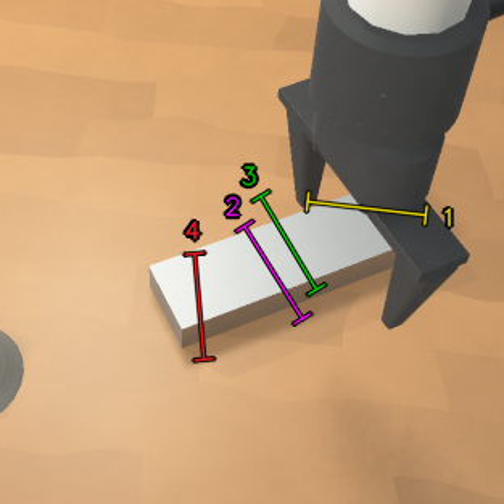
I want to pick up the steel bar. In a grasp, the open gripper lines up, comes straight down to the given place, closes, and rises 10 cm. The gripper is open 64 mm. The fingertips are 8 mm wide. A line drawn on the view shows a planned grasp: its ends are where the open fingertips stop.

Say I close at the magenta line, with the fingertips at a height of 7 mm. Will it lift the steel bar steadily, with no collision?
Yes.
